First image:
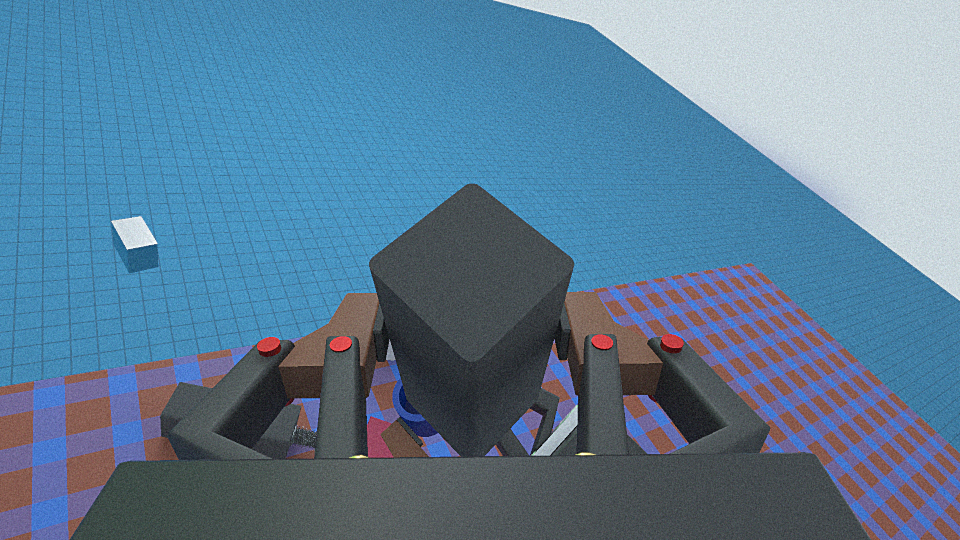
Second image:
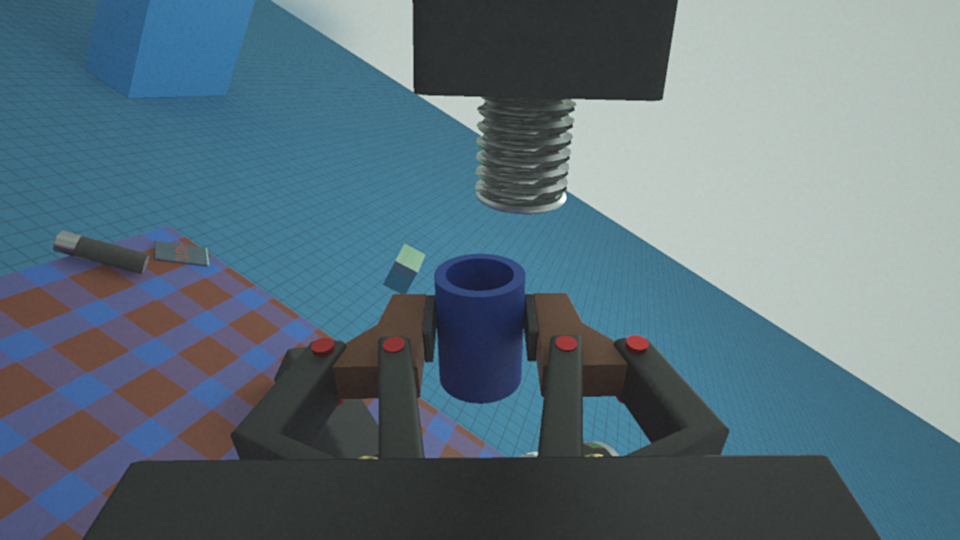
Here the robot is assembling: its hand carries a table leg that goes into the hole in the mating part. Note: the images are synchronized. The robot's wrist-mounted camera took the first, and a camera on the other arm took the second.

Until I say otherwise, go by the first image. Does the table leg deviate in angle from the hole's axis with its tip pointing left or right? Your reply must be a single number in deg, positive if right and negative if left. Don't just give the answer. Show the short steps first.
Tip at (472, 411)
50 mm back along its center line: (472, 364)
If it were straight, that would be at (467, 366)
The difference has a component of 5.0 px right
At about 3.52 px/mm, that's 5.0 / 3.52 = 1.4 mm
Its tail end leans asin(1.4 / 50) = 2° that way, so its tip points left
Answer: -2
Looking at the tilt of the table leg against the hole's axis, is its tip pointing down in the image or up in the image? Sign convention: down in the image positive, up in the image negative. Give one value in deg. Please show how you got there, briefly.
Tip at (472, 411)
50 mm back along its center line: (472, 364)
If it were straight, that would be at (467, 366)
The difference has a component of 2.5 px up in the image
At about 3.39 px/mm, that's 2.5 / 3.39 = 0.7 mm
Its tail end leans asin(0.7 / 50) = 1° that way, so its tip points down in the image
Answer: +1
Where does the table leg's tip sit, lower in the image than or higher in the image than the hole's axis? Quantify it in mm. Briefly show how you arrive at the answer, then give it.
Tip at (472, 411), hole at (418, 394)
Gap along the axis ≈ 29.4 mm
Pushed straight in, it lands at (474, 429)
Its miss has a component of 34.5 px down in the image
Scale that way ≈ 2.39 px/mm
Offset = 34.5 / 2.39 = 14.4 mm
Answer: lower, 14.4 mm
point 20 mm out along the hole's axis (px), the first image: (412, 380)
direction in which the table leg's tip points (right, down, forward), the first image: [-0.02, 0.51, 0.86]
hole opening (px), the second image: (479, 273)
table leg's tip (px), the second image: (520, 198)
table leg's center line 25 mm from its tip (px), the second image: (530, 41)
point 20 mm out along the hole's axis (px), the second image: (479, 195)
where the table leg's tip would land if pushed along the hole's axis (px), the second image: (516, 338)
